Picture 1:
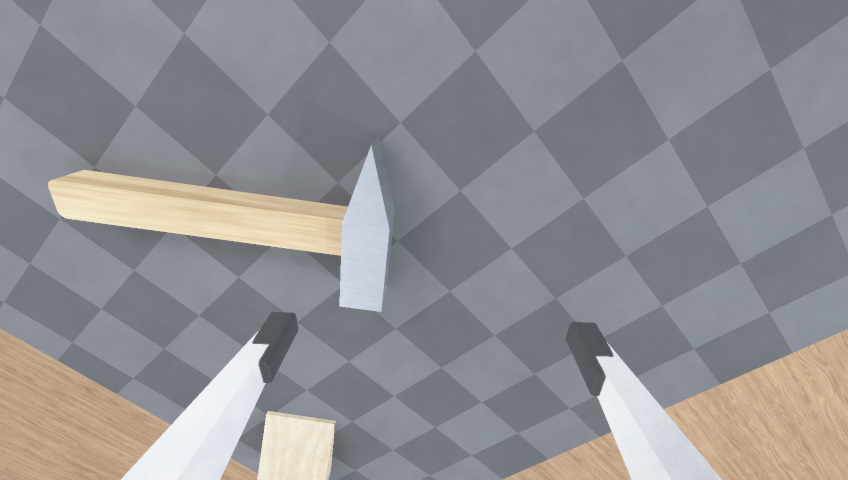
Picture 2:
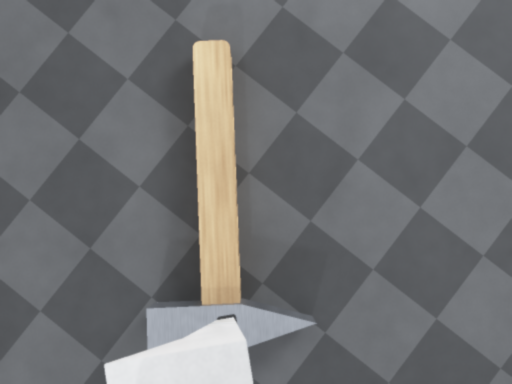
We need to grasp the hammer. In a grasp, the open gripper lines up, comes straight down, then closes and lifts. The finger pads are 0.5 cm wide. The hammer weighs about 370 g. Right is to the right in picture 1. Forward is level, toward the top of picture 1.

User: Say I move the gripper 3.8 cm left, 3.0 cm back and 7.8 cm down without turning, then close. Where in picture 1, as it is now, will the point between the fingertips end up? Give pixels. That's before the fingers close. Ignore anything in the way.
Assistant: (366, 272)

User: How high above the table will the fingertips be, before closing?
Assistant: 1.6 cm

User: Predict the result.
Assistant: It's held firmly, and lifts cleanly.
